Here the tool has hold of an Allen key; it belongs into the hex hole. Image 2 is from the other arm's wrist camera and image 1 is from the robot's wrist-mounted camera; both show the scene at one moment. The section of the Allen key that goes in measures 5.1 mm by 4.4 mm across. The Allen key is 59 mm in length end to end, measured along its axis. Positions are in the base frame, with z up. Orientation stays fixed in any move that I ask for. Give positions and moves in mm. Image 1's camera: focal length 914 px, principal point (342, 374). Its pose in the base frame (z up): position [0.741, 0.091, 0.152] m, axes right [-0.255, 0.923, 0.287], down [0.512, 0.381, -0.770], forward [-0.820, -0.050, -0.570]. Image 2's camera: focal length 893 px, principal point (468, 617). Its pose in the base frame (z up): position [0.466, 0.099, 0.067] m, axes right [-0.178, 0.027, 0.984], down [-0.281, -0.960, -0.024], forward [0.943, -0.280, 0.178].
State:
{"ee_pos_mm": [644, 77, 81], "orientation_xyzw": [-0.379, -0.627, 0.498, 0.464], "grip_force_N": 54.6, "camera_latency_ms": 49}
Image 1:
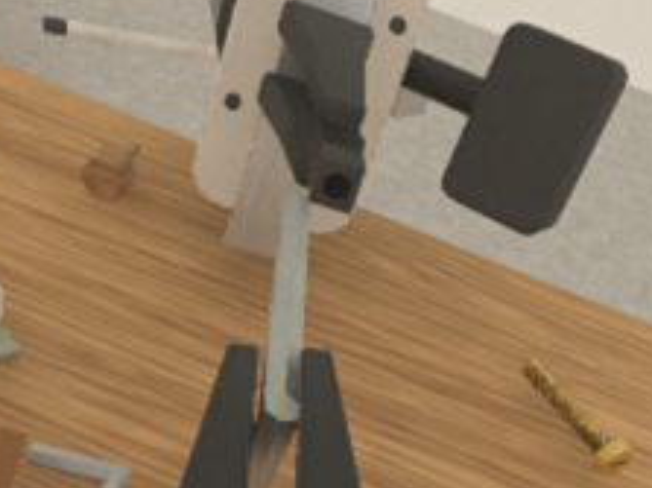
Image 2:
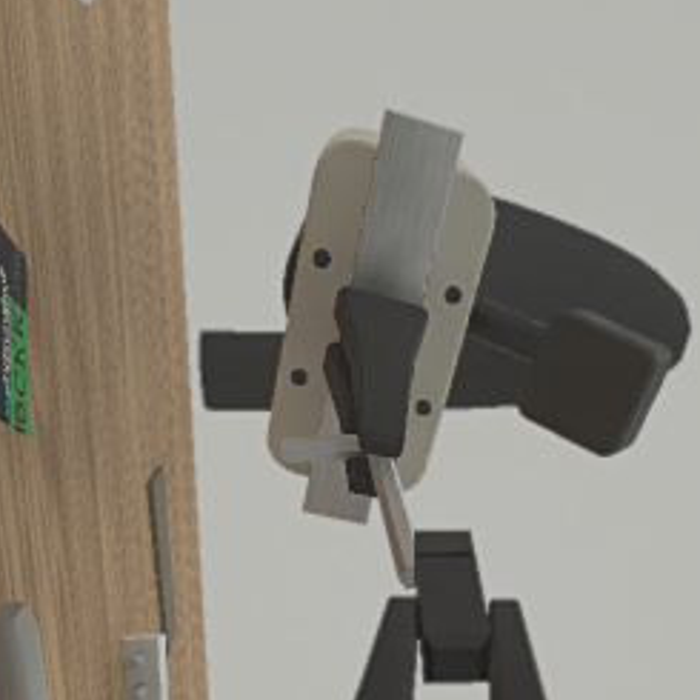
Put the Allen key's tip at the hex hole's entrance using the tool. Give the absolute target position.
[639, 82, 85]
